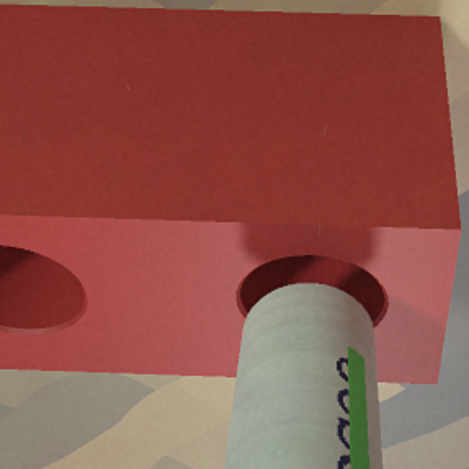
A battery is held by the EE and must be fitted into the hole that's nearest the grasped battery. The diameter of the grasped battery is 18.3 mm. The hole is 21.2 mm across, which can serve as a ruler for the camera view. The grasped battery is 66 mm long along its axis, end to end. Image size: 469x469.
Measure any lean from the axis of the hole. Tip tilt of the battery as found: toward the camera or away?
As found, the tip is tilted 18° away from the camera.
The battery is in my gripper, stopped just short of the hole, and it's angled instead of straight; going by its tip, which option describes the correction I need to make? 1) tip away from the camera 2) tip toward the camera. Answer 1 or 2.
2
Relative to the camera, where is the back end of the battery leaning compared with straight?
Toward the camera
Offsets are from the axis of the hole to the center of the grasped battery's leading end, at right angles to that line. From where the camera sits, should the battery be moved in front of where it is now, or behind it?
behind
